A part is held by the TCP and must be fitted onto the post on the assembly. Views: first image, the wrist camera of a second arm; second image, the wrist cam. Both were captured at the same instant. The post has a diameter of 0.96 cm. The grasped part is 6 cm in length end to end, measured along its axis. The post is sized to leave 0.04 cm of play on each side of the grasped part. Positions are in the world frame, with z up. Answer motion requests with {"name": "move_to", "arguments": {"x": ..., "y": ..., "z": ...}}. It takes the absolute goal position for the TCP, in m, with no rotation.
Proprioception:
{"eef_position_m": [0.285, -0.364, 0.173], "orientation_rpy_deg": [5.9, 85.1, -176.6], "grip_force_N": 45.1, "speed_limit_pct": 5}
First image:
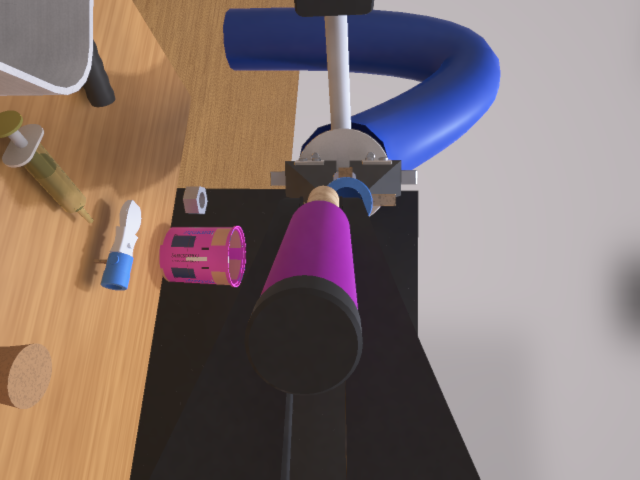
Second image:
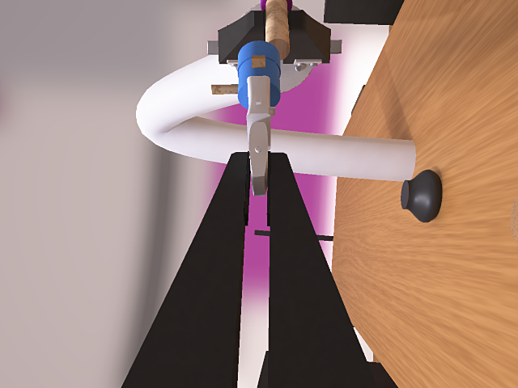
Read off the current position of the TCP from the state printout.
[0.285, -0.364, 0.173]
